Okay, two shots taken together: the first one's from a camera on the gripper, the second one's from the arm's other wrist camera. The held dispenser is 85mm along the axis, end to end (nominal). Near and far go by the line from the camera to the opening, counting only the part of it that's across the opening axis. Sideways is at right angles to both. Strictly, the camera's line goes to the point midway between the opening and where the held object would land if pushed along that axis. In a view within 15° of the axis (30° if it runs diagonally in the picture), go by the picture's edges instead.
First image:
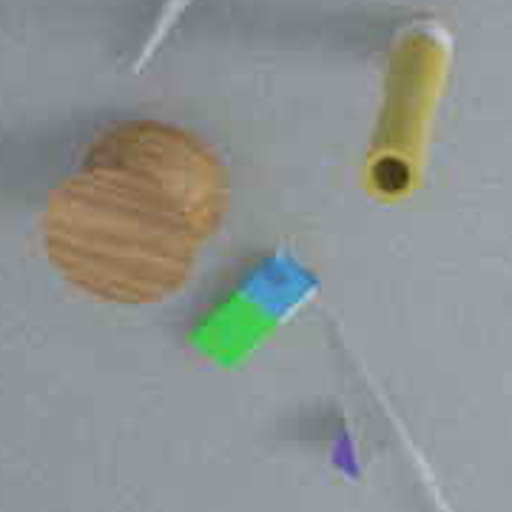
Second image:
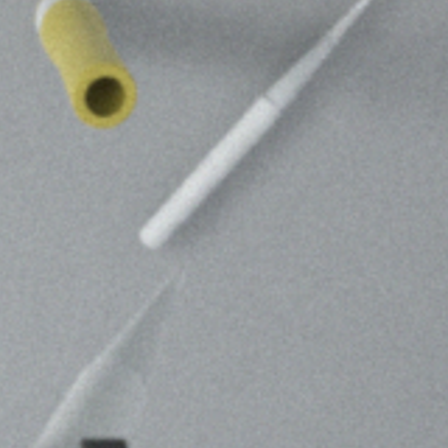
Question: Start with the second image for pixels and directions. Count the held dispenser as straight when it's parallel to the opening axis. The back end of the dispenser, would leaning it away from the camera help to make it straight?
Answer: Yes
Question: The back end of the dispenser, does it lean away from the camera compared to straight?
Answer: No
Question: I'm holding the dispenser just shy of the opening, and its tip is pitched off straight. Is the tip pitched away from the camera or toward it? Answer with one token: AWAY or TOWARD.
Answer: AWAY
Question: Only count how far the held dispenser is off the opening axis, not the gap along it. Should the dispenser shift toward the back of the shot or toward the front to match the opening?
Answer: Toward the front
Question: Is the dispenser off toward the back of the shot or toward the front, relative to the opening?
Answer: Toward the back
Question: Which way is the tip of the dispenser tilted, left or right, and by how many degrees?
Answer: Right, 18 degrees
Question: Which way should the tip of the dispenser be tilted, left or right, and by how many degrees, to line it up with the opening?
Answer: Left, 18 degrees
